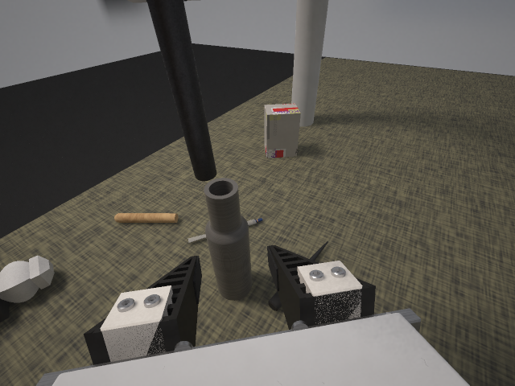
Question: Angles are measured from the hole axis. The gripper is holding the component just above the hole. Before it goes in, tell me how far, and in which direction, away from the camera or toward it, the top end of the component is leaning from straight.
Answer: 3 degrees, toward the camera

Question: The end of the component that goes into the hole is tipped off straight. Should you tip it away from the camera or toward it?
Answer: toward

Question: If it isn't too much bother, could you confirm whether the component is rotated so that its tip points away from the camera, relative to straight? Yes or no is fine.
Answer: Yes

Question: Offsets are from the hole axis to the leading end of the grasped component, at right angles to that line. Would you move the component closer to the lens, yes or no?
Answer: No

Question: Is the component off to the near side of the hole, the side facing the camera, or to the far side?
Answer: near

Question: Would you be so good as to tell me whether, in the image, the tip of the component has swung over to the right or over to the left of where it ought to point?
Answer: It has swung 2° over to the right.

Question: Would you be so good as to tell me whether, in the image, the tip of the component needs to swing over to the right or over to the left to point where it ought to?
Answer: It needs to swing 2° over to the left.

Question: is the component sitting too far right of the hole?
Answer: no

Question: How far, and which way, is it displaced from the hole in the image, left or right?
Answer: 7.1 mm left
